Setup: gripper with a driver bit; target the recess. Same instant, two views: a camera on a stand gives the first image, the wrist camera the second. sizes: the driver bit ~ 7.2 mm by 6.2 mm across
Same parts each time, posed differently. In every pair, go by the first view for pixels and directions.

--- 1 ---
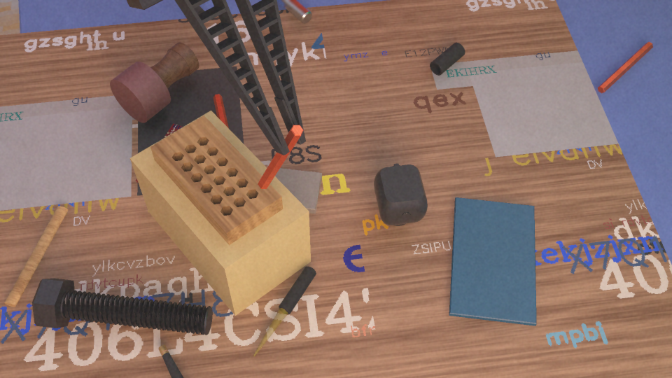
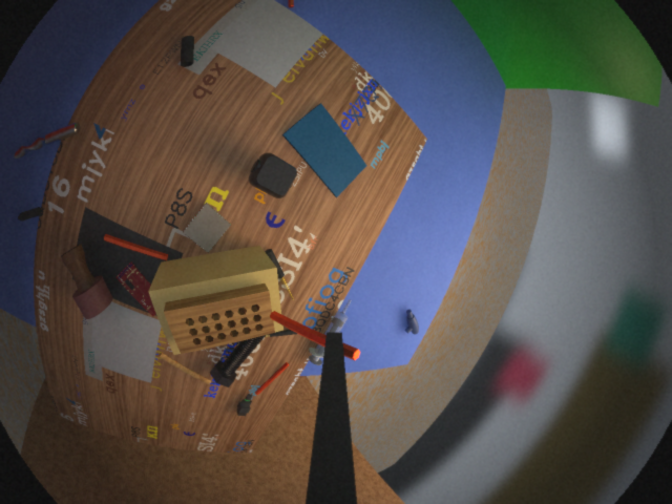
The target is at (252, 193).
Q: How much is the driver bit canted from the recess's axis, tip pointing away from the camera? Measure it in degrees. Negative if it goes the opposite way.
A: 14.2
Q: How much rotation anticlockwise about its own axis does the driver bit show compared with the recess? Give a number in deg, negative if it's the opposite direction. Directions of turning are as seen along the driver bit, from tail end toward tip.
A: 0.0

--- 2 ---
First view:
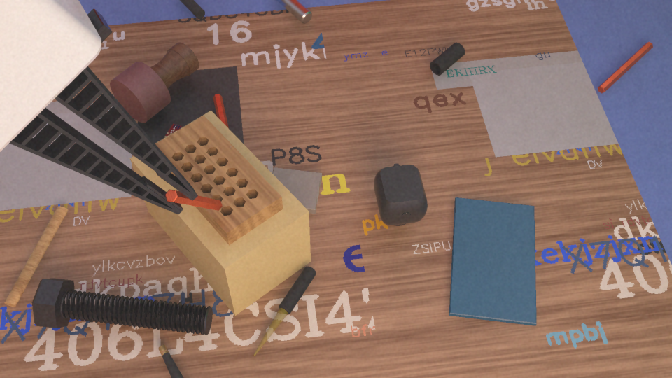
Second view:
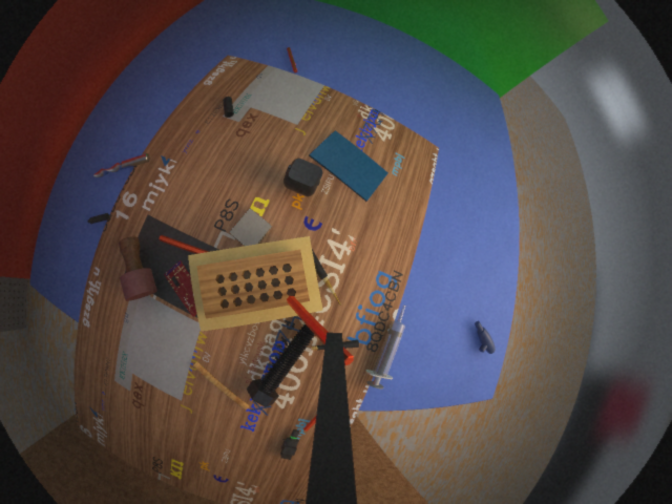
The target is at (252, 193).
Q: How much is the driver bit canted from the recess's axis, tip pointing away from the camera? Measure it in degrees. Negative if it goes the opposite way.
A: 27.2
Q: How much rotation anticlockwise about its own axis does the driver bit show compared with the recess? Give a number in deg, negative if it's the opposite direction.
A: -21.6

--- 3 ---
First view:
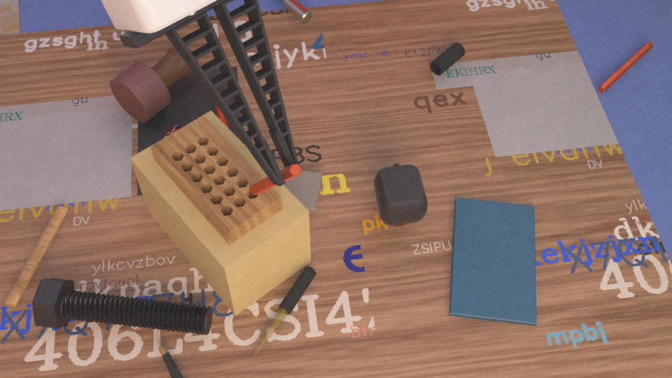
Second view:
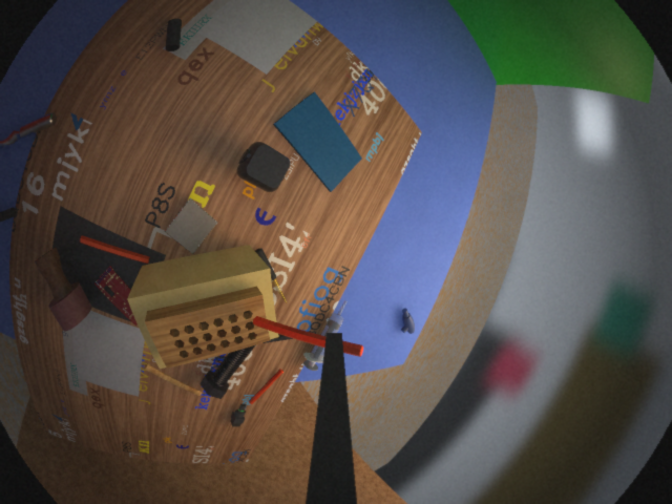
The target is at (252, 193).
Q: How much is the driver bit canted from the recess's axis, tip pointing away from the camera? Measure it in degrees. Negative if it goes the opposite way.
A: 29.0
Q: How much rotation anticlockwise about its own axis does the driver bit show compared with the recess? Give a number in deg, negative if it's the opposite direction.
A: 4.3

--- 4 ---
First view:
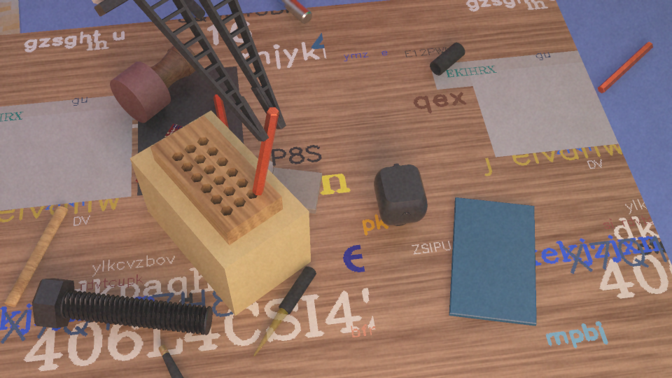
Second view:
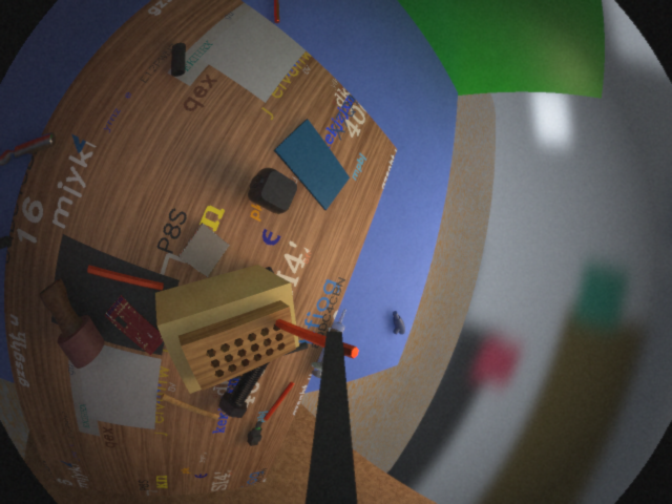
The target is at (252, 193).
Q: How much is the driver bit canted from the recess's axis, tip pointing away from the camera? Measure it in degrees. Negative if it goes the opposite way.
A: -1.2
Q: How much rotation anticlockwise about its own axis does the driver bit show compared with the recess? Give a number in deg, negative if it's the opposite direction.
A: 0.0
